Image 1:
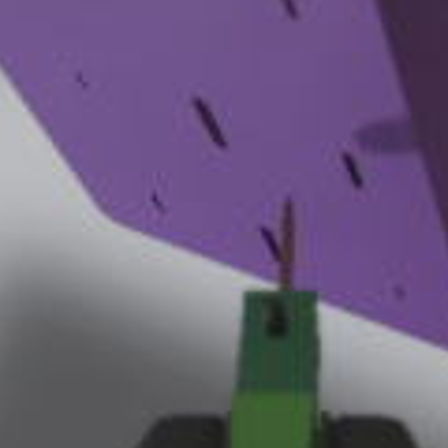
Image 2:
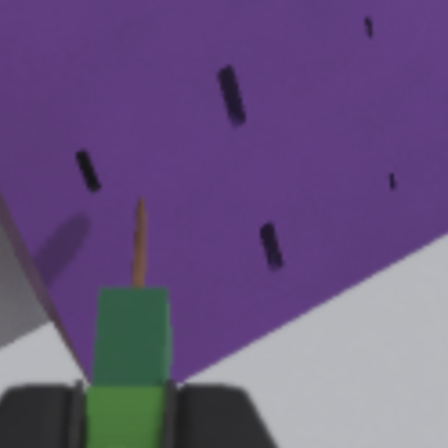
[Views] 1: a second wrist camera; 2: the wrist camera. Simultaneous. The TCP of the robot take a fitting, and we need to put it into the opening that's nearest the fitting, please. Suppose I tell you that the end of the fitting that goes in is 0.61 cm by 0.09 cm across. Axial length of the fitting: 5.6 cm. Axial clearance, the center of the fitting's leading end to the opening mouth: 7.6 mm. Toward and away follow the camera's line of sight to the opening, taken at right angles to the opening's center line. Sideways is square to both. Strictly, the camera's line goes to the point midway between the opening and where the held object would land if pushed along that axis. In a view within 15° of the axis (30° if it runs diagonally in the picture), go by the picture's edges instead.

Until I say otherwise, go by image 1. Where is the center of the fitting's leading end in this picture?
(290,206)

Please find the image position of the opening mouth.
(352,170)

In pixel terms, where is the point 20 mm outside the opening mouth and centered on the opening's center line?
(261,317)

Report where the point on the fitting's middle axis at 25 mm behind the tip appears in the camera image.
(278,404)

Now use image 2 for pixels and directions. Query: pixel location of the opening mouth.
(88,171)

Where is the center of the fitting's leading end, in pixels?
(142,205)

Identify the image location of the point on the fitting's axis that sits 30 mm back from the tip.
(129,438)

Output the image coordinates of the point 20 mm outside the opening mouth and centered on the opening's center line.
(161,272)

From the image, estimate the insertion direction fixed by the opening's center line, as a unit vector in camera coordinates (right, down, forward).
[-0.47, -0.58, 0.67]

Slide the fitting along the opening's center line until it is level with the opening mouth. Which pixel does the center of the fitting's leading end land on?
(116,170)

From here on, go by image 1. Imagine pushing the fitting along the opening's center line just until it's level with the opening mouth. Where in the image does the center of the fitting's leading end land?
(324,153)

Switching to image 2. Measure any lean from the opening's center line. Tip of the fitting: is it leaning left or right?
Right.

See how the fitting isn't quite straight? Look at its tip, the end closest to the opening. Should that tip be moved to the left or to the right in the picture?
Left

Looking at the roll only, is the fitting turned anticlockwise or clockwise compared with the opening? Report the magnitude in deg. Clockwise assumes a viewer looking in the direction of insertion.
Clockwise, 10 deg

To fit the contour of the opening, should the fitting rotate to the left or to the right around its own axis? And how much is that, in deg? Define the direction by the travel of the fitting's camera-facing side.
Left, 10 deg

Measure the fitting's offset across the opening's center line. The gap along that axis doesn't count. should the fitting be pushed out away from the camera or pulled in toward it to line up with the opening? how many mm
pulled in toward the camera, 2 mm

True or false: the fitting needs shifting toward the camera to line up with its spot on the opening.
True

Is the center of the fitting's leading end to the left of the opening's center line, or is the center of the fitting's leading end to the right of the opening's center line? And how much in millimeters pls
Right, 3 mm

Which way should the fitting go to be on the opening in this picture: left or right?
left
